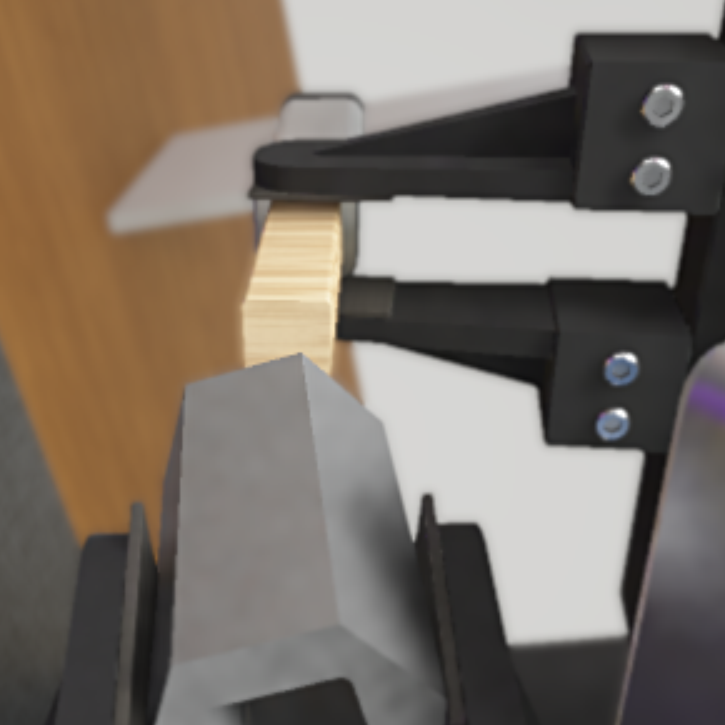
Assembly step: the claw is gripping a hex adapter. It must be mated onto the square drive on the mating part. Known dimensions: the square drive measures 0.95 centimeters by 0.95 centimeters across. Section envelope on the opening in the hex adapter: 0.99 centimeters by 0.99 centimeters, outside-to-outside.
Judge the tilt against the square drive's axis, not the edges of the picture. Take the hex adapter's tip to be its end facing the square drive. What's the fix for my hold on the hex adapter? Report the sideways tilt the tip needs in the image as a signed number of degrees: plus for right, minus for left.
7.8°
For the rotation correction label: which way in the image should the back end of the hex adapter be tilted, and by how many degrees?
Left, 7.8°
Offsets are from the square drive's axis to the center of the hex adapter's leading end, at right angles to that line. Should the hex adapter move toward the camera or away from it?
toward
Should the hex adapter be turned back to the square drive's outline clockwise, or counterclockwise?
clockwise
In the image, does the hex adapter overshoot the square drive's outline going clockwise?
No.
